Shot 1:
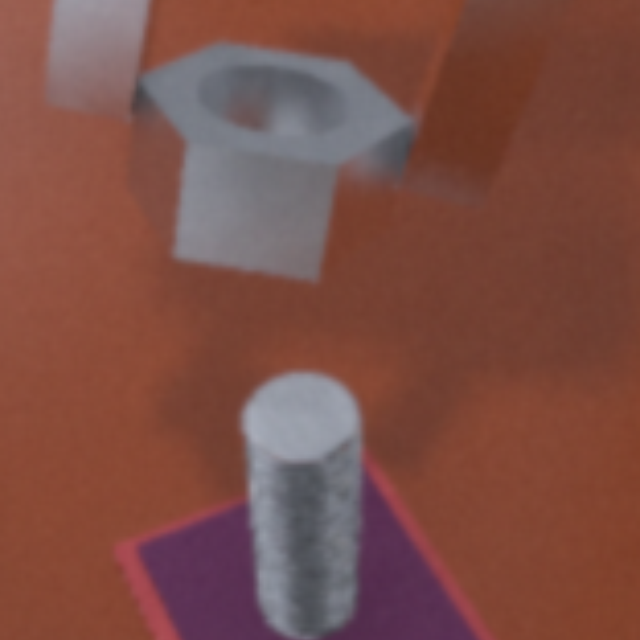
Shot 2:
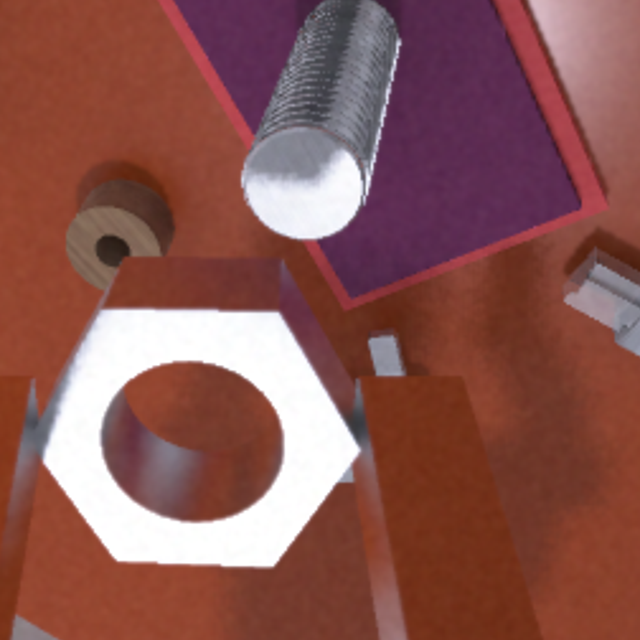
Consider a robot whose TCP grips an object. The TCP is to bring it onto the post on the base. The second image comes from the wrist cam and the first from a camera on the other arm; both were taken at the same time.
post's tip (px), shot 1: (302, 414)
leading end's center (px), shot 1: (257, 208)
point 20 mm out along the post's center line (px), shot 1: (300, 332)
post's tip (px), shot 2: (303, 187)
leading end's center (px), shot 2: (204, 378)
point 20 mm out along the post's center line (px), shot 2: (282, 253)
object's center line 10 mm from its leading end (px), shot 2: (197, 416)
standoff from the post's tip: 47.2 mm
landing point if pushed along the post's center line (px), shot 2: (268, 199)
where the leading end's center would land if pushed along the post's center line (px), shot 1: (268, 424)
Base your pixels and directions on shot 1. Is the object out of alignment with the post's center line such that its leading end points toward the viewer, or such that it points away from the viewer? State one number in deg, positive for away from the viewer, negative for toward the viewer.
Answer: -11
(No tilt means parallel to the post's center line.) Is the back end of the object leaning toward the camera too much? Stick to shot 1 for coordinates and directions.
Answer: No
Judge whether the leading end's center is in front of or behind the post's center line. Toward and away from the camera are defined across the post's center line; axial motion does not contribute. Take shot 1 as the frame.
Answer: in front
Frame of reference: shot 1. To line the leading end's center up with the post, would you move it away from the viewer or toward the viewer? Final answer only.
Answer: away
